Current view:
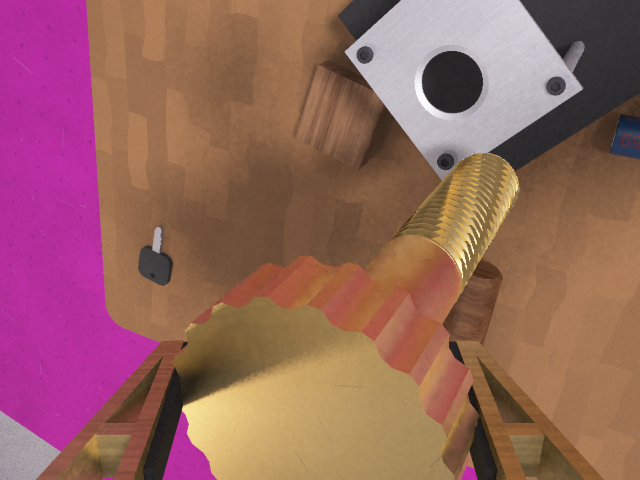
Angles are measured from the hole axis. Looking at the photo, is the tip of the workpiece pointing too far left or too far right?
It's pointing too far right.
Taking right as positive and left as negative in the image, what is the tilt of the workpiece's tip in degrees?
2°
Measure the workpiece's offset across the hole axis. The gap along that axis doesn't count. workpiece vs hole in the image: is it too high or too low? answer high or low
low
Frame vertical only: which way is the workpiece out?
Toward the bottom
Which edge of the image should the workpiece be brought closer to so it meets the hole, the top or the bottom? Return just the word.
top
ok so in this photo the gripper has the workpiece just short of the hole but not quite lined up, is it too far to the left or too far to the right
too far to the right
